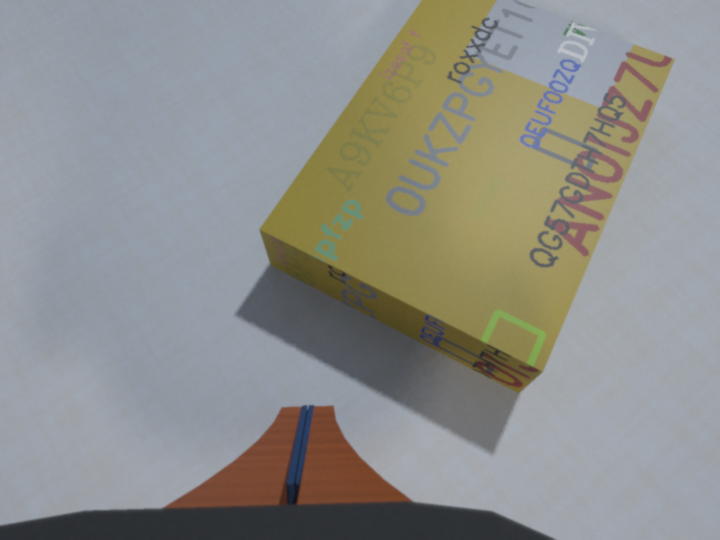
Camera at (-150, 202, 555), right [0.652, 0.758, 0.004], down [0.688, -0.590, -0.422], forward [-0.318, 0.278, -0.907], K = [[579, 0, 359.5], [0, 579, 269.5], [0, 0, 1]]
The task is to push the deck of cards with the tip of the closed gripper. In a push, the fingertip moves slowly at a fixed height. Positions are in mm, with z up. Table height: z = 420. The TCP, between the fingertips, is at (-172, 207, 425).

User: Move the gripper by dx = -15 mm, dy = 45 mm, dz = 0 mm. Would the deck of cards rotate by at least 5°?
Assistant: No

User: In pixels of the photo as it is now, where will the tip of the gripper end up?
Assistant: (413, 270)

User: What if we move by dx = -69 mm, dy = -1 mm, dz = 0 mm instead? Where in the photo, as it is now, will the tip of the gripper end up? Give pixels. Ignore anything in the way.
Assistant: (139, 230)
